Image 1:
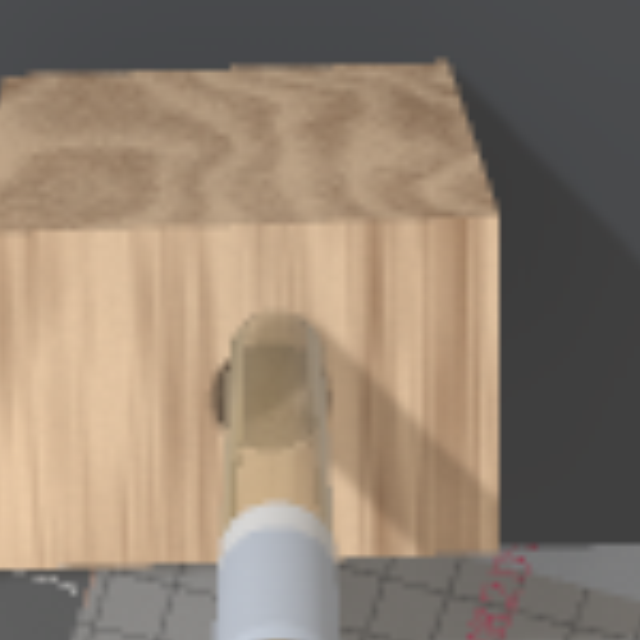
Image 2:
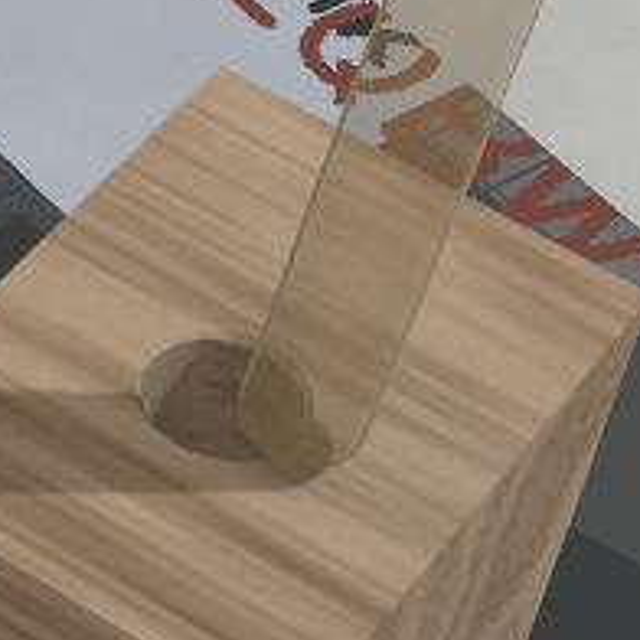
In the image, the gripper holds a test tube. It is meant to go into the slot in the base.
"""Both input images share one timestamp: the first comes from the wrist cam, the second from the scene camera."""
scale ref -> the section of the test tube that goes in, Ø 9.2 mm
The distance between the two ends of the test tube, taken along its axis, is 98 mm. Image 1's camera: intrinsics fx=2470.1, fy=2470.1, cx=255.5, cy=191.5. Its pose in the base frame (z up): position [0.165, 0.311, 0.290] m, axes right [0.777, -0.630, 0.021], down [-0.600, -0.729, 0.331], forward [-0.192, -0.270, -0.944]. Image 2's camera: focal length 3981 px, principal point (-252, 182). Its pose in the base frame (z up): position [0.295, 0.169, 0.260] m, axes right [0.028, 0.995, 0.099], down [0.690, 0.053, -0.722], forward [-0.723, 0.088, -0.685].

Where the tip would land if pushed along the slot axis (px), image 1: (275, 344)
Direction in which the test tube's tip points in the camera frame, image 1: [0.01, -0.28, 0.96]
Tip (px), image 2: (299, 423)
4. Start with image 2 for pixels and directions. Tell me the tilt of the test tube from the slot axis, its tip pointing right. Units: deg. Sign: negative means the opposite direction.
-3.6
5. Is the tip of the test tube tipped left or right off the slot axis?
Left
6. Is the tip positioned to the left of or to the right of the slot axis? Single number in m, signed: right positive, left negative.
0.0055
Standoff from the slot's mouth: 0.0018 m
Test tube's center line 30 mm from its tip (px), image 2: (420, 108)
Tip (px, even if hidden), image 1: (276, 351)
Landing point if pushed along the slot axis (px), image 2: (294, 441)
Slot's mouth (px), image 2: (223, 394)
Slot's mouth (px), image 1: (271, 400)
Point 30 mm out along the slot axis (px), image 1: (280, 538)
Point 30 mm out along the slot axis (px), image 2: (308, 75)
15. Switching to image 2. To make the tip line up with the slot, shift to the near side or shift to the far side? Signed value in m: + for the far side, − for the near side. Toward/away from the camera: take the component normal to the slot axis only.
0.0026
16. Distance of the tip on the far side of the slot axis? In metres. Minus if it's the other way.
-0.0026
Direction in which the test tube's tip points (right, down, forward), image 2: [-0.16, 0.71, 0.69]
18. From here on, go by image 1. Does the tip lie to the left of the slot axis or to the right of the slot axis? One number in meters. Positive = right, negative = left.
0.0009
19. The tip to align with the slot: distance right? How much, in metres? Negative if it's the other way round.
-0.0009
